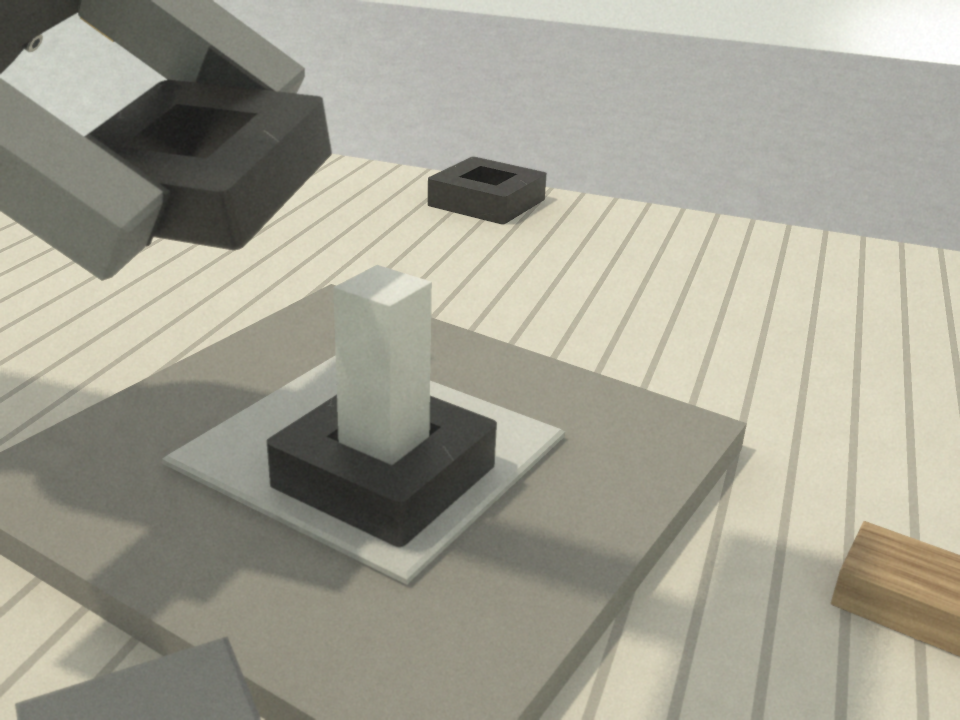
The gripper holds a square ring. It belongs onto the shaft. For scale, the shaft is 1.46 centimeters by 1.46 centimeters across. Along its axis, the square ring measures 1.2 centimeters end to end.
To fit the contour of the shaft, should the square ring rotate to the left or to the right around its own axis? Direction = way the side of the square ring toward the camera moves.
left

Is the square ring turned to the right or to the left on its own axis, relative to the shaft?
right

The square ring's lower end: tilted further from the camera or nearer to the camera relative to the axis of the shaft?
further

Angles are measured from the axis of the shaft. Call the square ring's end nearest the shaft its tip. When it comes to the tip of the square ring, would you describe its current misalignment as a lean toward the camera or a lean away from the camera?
Away

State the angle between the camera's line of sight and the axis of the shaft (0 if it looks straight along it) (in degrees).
65°

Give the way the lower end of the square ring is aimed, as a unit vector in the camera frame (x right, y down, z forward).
[0.06, 0.77, 0.64]

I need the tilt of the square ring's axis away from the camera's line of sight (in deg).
62°

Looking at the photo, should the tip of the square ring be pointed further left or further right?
It should be pointed further left.

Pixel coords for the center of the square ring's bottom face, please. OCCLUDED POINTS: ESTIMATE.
[205, 186]

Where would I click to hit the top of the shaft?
[383, 284]

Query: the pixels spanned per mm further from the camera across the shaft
2.1

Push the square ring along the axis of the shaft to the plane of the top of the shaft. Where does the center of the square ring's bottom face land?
[215, 280]

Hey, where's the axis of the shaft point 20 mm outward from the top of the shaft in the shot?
[382, 192]

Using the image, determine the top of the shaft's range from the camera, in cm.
20.6 cm

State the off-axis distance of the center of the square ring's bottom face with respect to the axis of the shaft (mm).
34.6 mm
